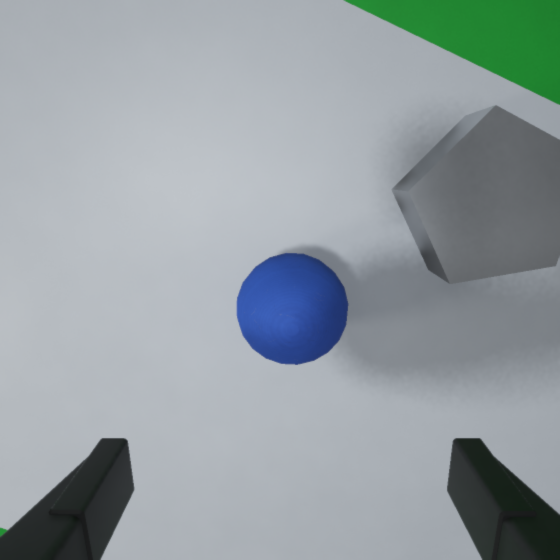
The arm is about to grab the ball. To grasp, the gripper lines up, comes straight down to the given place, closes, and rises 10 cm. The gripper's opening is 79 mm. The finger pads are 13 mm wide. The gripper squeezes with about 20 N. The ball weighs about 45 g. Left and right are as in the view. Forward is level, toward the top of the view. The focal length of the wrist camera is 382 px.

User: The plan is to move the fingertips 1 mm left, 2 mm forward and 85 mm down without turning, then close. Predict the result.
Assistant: It's held firmly, and lifts cleanly.

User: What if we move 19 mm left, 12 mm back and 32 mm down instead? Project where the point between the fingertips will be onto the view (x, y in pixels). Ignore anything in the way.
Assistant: (232, 425)

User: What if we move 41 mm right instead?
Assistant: (456, 466)
